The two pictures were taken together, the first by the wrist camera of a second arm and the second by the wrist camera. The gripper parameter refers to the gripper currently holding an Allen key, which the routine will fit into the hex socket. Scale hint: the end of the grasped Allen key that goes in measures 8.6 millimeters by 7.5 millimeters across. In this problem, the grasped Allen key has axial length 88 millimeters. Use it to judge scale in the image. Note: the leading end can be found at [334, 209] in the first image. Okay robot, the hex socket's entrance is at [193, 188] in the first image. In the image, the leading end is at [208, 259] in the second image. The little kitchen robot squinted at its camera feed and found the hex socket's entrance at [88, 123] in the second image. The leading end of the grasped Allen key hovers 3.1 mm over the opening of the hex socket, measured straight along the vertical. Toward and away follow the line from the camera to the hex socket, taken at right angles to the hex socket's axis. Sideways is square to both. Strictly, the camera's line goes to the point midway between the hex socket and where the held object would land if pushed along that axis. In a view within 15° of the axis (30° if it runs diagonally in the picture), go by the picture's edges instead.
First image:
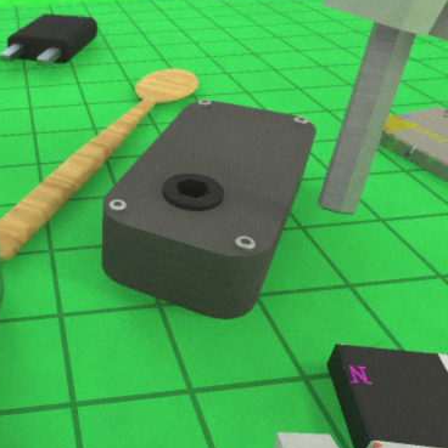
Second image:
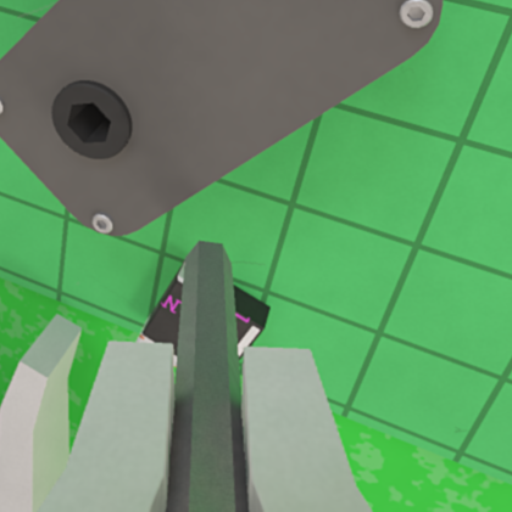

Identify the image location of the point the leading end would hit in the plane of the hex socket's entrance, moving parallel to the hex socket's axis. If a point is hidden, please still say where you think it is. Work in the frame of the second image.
[212, 249]
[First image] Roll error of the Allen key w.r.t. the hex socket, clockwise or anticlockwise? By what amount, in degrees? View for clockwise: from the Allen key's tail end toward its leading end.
18 deg clockwise
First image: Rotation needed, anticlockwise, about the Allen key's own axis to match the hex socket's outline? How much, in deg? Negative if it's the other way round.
+18
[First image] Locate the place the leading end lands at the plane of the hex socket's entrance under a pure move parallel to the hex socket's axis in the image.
[331, 220]
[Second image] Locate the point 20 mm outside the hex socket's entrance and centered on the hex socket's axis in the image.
[35, 180]
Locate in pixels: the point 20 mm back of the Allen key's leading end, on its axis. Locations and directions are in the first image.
[362, 125]
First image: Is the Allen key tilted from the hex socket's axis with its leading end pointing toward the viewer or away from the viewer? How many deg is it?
22 deg toward
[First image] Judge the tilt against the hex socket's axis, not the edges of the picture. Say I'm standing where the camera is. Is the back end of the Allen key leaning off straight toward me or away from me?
Away
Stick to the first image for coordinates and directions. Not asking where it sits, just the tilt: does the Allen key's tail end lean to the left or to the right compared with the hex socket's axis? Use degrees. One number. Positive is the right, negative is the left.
+1
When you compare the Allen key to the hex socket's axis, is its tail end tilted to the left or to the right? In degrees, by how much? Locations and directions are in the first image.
1 deg right
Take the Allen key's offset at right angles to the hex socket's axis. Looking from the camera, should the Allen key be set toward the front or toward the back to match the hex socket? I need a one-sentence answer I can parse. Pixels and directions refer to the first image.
It should be set toward the back.
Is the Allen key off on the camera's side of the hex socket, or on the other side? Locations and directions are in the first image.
the camera's side
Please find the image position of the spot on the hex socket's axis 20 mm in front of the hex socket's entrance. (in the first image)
[203, 118]
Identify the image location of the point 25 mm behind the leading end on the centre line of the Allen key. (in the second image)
[208, 334]
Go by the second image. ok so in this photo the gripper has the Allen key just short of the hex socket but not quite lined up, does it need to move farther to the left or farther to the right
farther to the left
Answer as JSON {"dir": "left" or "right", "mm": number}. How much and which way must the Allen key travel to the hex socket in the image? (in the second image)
{"dir": "left", "mm": 32}
